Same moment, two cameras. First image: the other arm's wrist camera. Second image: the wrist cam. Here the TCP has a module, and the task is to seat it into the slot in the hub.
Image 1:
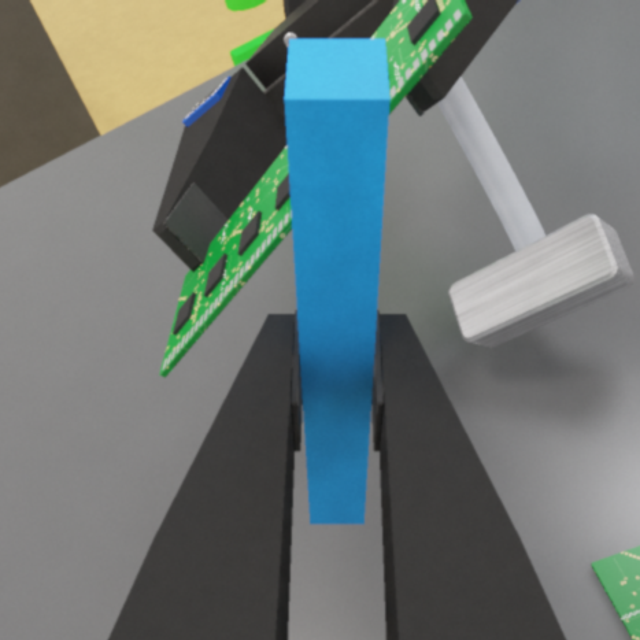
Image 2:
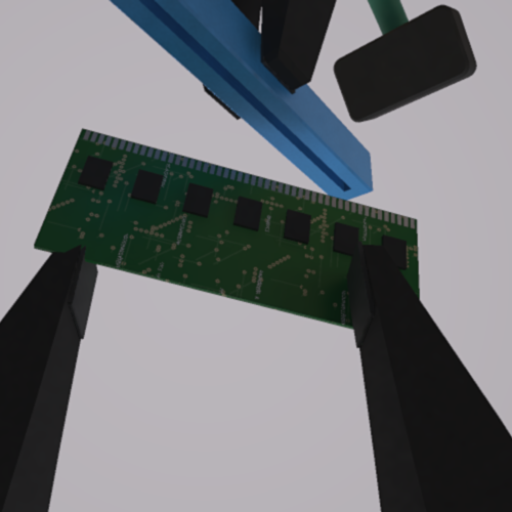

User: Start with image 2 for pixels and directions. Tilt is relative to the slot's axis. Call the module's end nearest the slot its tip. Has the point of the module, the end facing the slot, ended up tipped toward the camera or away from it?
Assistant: Away from it
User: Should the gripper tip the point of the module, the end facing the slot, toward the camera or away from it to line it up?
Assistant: Toward the camera
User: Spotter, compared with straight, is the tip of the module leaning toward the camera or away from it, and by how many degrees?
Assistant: Away from the camera, 7°
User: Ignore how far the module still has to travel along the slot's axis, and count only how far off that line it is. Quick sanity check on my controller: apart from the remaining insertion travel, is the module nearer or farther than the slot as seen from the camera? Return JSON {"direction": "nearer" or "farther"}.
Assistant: {"direction": "farther"}
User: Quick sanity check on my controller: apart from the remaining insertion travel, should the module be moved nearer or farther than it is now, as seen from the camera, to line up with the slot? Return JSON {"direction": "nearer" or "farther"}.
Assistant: {"direction": "nearer"}
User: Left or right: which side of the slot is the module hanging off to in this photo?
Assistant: left
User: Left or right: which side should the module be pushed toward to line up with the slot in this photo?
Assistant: right
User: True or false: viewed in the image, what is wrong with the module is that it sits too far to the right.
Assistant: False
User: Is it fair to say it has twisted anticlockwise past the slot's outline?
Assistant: Yes
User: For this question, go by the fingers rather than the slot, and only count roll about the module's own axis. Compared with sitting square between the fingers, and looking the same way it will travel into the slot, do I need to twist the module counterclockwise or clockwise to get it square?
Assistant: counterclockwise
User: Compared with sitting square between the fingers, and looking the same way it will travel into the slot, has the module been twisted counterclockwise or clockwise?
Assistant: clockwise
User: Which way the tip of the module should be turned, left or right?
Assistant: It should be turned to the left.
